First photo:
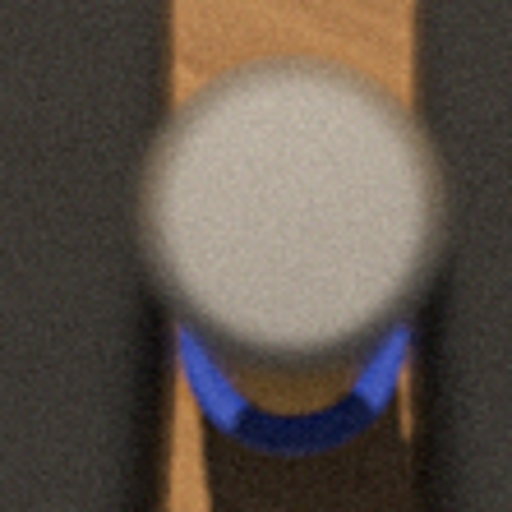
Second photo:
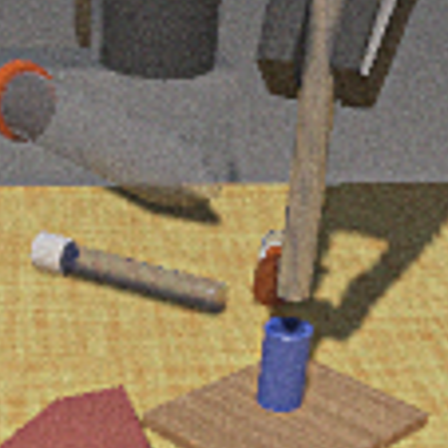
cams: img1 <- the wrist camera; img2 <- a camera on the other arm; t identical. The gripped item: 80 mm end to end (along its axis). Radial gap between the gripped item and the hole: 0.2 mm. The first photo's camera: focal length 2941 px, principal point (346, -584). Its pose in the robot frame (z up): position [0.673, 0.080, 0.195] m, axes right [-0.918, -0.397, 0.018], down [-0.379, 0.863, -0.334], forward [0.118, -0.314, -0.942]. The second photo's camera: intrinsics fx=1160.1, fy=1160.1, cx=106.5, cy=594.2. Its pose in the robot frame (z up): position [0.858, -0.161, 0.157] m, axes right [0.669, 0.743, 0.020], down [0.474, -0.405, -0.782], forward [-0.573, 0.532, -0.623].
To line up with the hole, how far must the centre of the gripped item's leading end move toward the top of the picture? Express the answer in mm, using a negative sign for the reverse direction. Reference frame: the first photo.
0.1

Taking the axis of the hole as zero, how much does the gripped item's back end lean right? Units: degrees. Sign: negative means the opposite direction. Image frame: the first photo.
0
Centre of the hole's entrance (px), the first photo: (293, 334)
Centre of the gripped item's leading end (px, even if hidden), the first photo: (292, 328)
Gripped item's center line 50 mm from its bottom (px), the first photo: (292, 273)
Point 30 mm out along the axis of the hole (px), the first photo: (293, 308)
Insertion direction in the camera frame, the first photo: [-0.02, 0.33, 0.94]
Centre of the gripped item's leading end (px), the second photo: (292, 296)
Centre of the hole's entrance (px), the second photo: (288, 326)
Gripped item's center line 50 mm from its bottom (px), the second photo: (317, 100)
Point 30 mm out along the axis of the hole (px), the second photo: (302, 218)
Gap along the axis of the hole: 8.8 mm
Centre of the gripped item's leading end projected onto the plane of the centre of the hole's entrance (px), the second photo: (288, 326)
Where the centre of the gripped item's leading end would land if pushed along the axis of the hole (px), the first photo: (292, 335)
